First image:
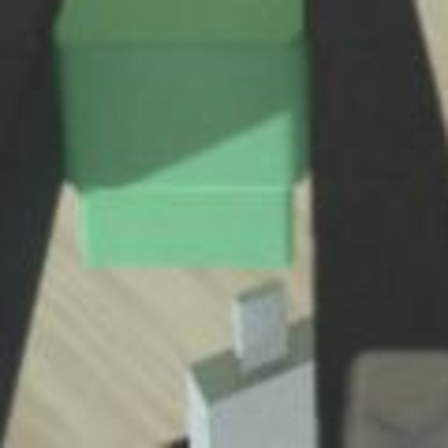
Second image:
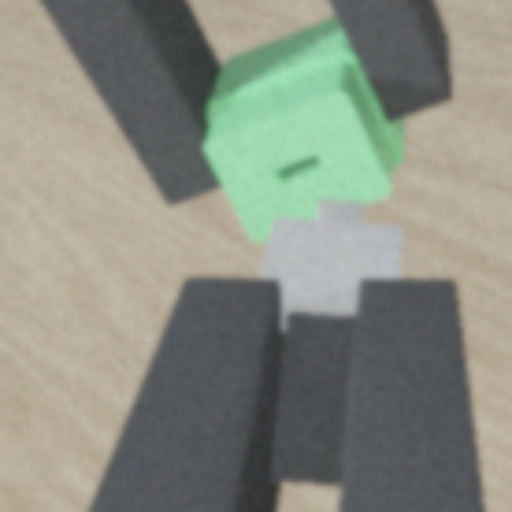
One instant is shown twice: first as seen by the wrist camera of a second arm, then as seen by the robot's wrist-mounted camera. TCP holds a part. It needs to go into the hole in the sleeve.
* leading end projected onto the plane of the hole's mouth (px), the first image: x=257, y=196
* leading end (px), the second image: x=341, y=205
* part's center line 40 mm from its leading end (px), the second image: x=311, y=435
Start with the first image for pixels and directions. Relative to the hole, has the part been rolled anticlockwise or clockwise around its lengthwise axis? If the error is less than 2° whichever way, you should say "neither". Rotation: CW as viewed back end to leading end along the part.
clockwise
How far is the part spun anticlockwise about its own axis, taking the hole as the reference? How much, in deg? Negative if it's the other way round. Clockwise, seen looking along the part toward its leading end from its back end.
-27
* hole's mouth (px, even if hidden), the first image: x=193, y=205
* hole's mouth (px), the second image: x=298, y=168
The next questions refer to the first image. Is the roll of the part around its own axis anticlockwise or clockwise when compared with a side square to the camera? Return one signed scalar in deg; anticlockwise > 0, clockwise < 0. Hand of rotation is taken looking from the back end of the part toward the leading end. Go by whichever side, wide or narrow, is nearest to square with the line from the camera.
-25
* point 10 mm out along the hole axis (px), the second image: x=289, y=209
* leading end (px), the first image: x=259, y=291
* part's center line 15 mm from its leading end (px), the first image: x=262, y=413
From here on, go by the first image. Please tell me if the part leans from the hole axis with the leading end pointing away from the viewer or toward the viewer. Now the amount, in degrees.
0°
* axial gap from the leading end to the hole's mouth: 1.1 cm
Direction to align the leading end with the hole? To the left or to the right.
left
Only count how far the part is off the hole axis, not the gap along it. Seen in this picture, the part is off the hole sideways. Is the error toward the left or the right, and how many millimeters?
Toward the right, 6 mm
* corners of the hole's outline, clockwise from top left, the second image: x=273, y=170, x=316, y=154, x=322, y=167, x=280, y=183
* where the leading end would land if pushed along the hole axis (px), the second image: x=347, y=160
